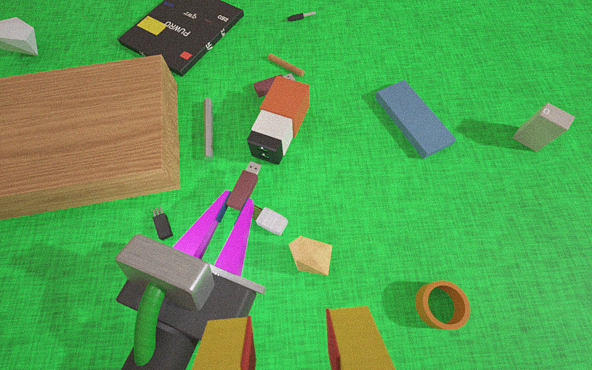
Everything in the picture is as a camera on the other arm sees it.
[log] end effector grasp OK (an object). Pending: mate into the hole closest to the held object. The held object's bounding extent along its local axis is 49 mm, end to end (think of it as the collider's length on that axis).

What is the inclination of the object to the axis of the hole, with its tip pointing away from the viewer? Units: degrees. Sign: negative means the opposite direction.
0
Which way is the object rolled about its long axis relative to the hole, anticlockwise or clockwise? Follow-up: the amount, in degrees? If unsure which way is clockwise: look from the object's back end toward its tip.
Unclear from this view: probably between 10 degrees clockwise and 29 degrees anticlockwise. I'd look again from closer, or from another side.
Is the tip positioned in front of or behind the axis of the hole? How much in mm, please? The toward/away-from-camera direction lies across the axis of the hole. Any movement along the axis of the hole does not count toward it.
Unclear from this view: probably between 6.0 mm in front and 5.0 mm behind. A closer look or another angle would help.
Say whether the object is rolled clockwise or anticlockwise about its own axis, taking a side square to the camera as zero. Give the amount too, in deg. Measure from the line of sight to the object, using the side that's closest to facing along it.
Can't tell exactly from this view: probably between 14 degrees anticlockwise and 53 degrees anticlockwise. I'd look again from closer, or from another side.
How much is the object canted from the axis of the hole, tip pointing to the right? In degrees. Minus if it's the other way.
0
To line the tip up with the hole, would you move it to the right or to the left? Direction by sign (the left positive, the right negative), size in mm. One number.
-0.1
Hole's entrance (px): (262, 150)
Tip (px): (256, 163)
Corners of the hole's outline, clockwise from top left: (256, 147), (268, 151), (268, 153), (257, 149)
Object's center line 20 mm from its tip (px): (247, 181)
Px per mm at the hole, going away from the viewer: 0.4
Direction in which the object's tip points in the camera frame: [0.36, -0.85, 0.37]
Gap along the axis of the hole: 16.5 mm
